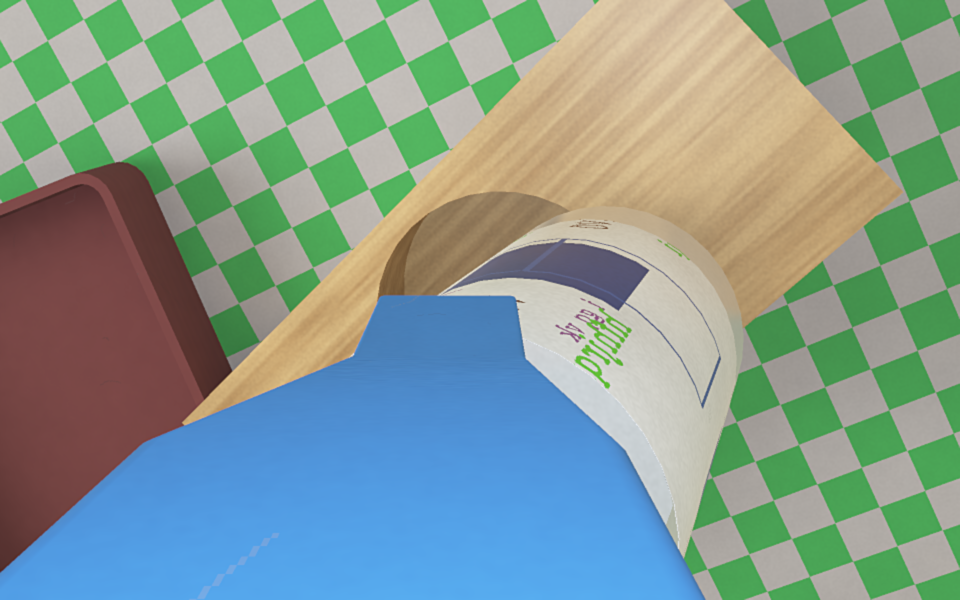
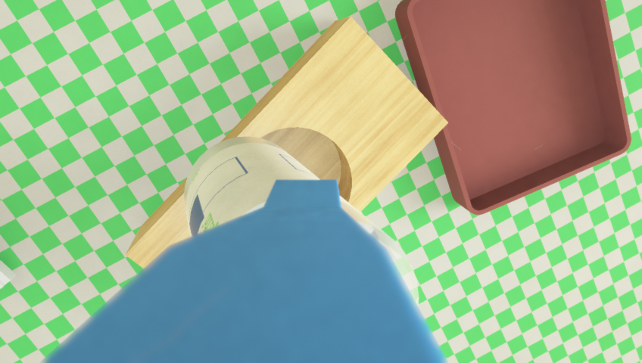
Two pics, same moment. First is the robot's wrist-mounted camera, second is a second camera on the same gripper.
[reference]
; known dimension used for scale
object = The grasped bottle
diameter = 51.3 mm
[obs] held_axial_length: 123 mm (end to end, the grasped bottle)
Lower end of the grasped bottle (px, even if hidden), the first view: (611, 333)
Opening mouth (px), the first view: (503, 320)
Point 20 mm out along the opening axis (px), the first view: (488, 349)
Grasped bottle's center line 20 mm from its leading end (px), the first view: (589, 362)
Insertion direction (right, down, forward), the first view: [0.16, -0.26, 0.95]
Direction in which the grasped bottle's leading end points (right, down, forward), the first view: [0.31, -0.24, 0.92]
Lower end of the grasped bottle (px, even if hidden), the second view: (244, 193)
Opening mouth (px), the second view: (294, 185)
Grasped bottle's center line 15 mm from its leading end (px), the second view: (250, 203)
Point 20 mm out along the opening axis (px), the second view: (299, 198)
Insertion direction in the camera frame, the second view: [-0.16, -0.26, 0.95]
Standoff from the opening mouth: 8 mm
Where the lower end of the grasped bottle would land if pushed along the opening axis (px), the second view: (244, 189)
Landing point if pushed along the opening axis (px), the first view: (613, 322)
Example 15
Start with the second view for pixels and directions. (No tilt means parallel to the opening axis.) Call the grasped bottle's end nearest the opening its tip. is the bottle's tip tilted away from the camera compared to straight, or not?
no
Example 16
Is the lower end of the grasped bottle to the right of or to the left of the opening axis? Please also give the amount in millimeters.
22 mm left
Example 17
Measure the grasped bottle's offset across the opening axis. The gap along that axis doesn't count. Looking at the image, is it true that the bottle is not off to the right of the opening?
Yes
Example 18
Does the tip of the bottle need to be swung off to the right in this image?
Yes.
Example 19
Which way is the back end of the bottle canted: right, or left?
It's canted right.
